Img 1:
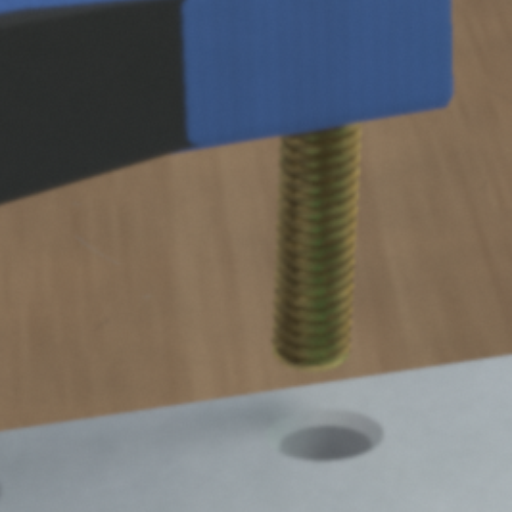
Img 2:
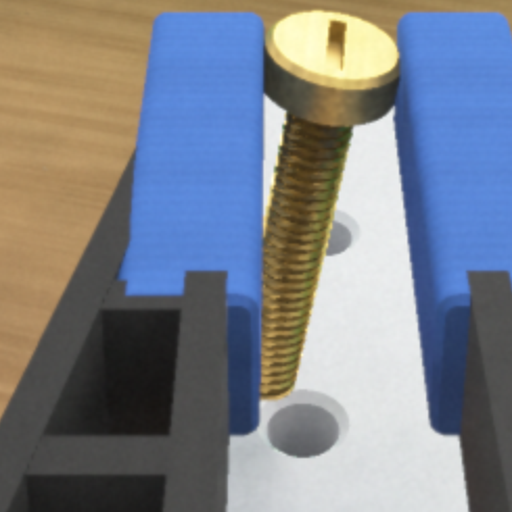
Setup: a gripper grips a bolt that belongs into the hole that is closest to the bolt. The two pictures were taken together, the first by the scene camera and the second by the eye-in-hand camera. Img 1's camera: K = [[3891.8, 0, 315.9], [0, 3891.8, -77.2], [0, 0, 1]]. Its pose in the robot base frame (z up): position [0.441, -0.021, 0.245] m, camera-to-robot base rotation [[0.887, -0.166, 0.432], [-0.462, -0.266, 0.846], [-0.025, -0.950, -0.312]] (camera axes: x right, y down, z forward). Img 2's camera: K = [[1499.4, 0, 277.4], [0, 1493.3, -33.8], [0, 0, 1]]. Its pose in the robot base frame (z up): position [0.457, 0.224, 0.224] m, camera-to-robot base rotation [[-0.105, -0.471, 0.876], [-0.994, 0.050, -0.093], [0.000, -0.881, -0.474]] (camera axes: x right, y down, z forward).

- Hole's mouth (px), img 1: (324,434)
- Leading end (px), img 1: (310,352)
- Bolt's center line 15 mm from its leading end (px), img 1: (318,177)
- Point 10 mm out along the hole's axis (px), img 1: (321,309)
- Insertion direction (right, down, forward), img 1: [0.03, 0.95, 0.31]
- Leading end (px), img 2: (264,379)
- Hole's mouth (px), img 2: (303,422)
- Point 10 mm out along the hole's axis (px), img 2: (303,341)
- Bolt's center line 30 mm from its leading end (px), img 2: (321,111)
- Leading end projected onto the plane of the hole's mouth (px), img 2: (264,419)
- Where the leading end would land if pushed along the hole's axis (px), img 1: (312,414)
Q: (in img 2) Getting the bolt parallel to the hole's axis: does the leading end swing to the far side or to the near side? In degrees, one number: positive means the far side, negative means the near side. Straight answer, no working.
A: 0
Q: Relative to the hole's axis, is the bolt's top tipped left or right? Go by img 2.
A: Right
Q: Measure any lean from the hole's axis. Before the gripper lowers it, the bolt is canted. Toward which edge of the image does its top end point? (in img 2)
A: Right
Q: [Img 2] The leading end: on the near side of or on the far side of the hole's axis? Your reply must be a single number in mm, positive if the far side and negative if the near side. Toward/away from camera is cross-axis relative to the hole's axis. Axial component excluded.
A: 0.4
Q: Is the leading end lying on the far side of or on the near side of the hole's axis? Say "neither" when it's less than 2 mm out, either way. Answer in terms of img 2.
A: neither
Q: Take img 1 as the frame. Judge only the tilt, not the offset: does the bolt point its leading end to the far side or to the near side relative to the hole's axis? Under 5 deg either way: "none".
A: Far side
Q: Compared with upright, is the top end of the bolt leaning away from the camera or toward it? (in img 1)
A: toward
